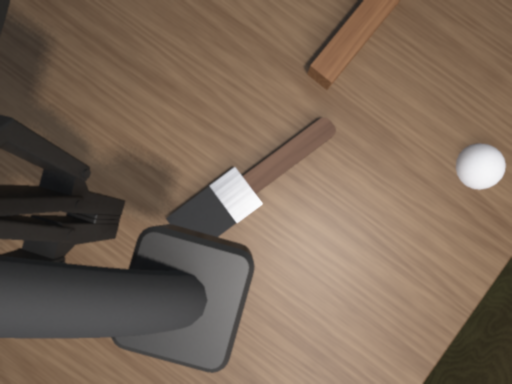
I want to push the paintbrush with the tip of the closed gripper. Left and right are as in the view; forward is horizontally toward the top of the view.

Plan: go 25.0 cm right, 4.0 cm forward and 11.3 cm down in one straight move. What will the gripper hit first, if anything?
The table
